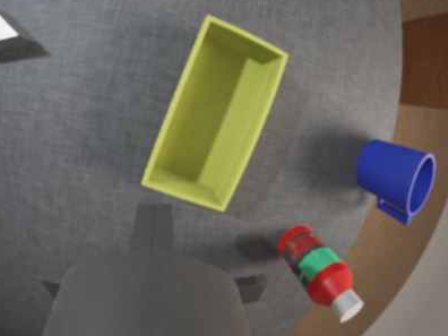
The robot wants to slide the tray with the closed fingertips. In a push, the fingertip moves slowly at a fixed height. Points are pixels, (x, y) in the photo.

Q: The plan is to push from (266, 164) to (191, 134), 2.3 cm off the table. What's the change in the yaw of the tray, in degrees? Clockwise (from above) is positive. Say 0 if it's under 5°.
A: 34
